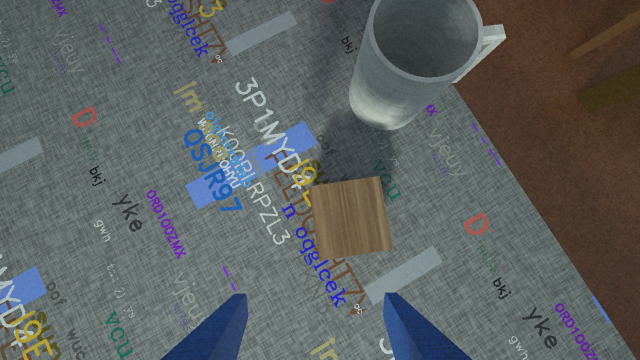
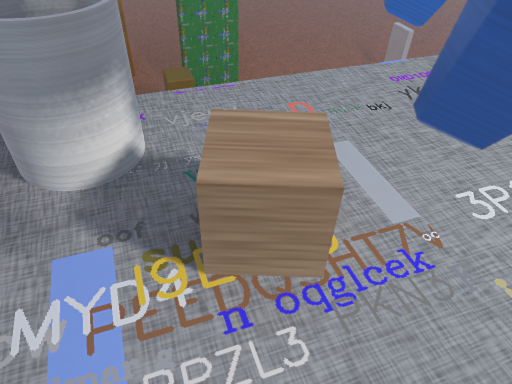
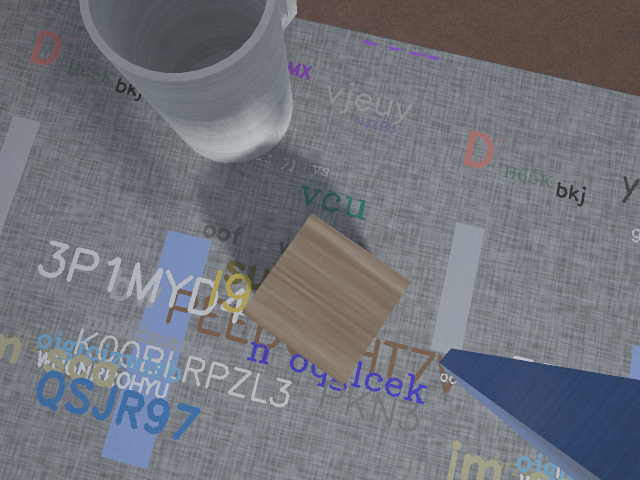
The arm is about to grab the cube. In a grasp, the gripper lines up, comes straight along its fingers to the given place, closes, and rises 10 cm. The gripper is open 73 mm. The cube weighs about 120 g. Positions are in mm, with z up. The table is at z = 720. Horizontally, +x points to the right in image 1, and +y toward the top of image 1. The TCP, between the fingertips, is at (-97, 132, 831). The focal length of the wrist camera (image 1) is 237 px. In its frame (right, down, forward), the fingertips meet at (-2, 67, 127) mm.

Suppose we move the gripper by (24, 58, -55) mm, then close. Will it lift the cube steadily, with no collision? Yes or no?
Yes

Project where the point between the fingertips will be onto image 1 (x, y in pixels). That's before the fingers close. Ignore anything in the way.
(345, 199)

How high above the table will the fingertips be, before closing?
56 mm
